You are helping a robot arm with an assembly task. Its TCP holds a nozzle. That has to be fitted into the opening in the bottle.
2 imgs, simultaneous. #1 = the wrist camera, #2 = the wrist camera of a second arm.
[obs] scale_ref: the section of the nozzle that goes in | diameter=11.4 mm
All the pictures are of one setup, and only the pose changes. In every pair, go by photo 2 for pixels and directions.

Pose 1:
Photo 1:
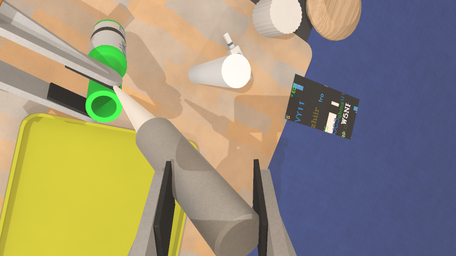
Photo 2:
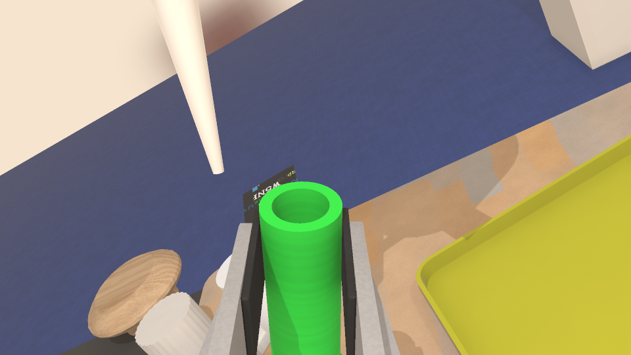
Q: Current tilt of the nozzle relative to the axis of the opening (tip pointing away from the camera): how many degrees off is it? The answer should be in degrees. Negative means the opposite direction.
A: -15.4
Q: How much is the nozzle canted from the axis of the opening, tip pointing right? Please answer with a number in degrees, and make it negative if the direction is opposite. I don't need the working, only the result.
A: 7.8
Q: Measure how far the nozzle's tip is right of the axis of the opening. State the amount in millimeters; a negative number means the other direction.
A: -16.8
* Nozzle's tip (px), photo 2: (218, 172)
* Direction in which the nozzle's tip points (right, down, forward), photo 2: [0.18, 0.93, 0.32]

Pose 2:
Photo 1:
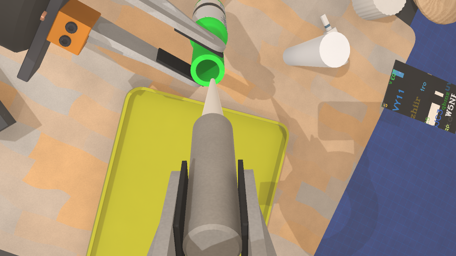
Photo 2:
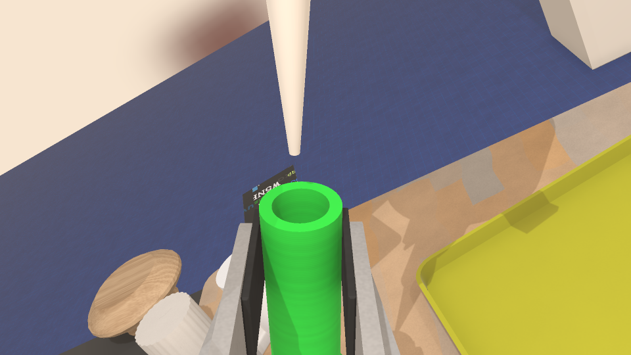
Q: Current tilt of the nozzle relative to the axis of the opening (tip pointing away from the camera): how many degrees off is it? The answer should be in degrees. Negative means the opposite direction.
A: 0.0
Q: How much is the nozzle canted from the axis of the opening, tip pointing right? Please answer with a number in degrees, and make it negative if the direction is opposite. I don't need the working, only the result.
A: 0.0
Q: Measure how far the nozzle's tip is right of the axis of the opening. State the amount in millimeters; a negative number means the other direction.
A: -0.9
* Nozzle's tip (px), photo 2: (294, 152)
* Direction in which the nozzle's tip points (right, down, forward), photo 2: [0.02, 0.83, 0.55]
